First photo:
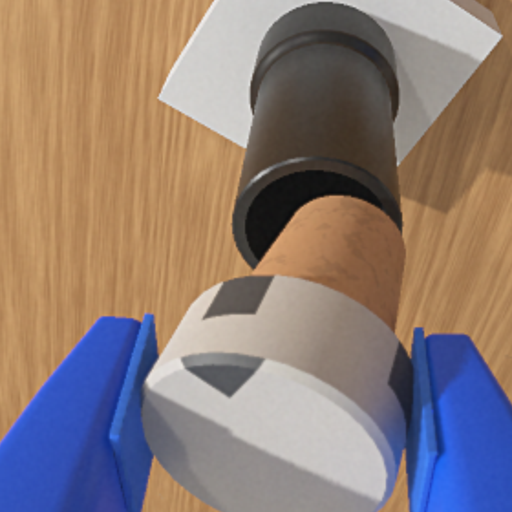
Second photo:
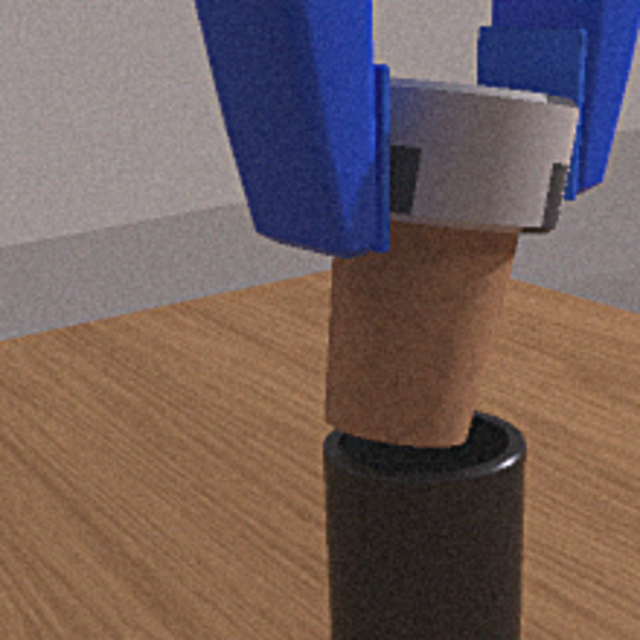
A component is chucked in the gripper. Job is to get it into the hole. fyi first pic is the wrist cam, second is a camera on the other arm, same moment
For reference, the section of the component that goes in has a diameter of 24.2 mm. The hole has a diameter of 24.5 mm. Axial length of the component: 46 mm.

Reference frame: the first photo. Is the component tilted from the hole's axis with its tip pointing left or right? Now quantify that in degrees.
Right, 13°
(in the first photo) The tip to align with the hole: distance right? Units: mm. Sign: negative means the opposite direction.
-4.9
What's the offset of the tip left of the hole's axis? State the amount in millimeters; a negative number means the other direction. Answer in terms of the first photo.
-4.9
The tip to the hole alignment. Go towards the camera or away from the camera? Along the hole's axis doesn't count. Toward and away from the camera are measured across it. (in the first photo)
Towards
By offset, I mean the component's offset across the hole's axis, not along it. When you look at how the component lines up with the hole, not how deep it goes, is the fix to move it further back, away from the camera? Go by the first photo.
No
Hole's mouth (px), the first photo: (317, 231)
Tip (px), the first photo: (345, 247)
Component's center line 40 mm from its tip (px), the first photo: (274, 421)
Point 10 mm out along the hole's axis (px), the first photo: (315, 268)
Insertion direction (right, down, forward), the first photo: [-0.02, -0.47, 0.88]
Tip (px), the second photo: (394, 427)
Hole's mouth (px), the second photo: (422, 439)
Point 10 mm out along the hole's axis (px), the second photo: (422, 374)
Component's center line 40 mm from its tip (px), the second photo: (441, 138)
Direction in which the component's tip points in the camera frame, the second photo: [-0.11, 0.95, 0.29]
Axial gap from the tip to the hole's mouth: 3.2 mm
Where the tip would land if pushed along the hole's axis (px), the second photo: (394, 448)
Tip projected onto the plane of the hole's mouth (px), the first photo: (345, 235)
